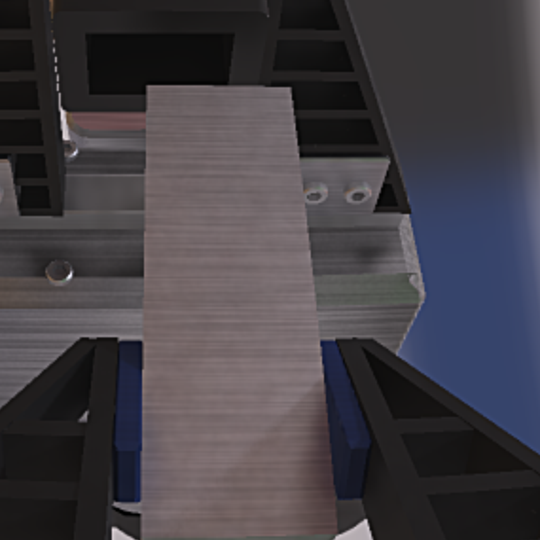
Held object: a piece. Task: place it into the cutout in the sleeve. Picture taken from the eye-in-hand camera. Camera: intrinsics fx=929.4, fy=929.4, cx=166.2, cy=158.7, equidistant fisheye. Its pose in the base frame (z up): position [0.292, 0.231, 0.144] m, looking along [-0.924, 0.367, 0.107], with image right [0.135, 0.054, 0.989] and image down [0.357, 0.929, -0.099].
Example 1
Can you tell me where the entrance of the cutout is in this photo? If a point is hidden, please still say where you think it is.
[159, 65]

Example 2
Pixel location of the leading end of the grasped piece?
[215, 110]

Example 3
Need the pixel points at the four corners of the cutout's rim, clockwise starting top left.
[85, 33], [234, 33], [227, 94], [89, 95]

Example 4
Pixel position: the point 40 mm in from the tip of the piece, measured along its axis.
[229, 423]

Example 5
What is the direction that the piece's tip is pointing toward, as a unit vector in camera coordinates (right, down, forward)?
[0.00, -0.77, 0.64]

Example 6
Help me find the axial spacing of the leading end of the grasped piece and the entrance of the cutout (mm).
7.1 mm

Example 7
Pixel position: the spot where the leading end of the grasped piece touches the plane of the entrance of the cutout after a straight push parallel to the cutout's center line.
[212, 64]

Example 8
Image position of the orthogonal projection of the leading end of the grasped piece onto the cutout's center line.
[160, 111]

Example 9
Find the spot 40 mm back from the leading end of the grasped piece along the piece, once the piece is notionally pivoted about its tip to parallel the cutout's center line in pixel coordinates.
[234, 438]

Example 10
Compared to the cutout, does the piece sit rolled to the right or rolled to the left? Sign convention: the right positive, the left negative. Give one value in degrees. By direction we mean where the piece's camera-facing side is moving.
0

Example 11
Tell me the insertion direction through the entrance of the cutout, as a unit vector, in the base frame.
[-0.81, -0.57, 0.12]

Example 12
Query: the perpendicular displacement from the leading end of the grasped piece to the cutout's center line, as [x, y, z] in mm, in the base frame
[-0.7, -0.3, -6.6]

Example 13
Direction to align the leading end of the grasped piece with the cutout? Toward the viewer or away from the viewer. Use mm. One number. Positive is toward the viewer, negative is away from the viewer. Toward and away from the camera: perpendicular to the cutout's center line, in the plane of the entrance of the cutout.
0.4

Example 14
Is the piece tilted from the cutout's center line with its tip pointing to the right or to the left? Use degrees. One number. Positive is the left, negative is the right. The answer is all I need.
-1

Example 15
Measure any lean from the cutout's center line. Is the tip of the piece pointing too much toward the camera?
No

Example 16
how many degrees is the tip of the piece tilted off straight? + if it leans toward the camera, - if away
-6°

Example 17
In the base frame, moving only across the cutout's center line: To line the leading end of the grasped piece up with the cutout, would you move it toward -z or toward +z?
-z

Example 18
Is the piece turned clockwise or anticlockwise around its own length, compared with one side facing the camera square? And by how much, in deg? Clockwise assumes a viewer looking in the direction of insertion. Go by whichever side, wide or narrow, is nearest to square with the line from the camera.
Clockwise, 6 degrees

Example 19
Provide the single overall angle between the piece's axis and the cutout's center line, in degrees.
6 degrees
